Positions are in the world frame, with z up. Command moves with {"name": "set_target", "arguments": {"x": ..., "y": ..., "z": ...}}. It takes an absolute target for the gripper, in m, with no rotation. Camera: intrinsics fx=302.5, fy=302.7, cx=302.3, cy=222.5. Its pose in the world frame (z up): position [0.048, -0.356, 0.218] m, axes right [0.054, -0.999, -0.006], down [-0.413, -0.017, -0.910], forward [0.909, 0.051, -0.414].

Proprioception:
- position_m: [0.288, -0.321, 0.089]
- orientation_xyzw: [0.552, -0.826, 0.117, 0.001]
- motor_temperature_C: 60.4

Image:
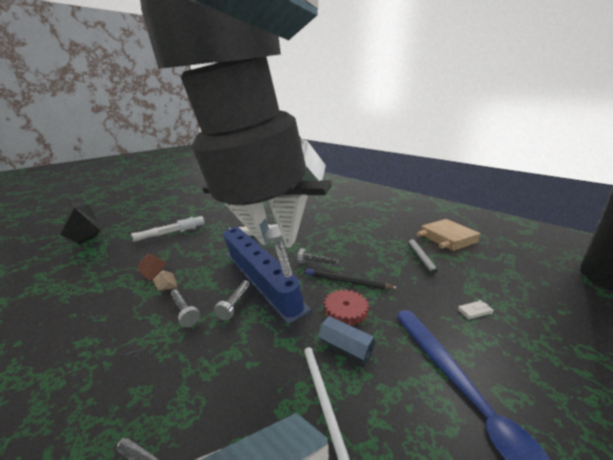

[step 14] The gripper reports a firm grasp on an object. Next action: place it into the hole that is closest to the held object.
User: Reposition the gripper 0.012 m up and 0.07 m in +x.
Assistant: {"name": "set_target", "arguments": {"x": 0.358, "y": -0.321, "z": 0.101}}
